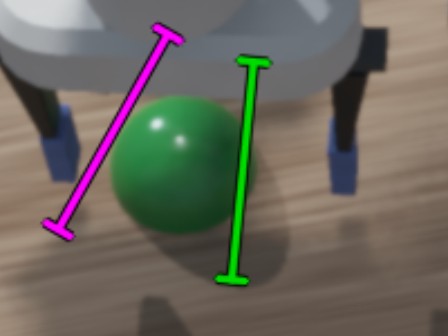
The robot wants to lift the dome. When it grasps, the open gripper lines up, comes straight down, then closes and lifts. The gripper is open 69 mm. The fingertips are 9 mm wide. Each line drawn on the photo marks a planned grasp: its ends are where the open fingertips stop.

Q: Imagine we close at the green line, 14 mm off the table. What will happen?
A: A finger catches its edge, and pushes it aside.
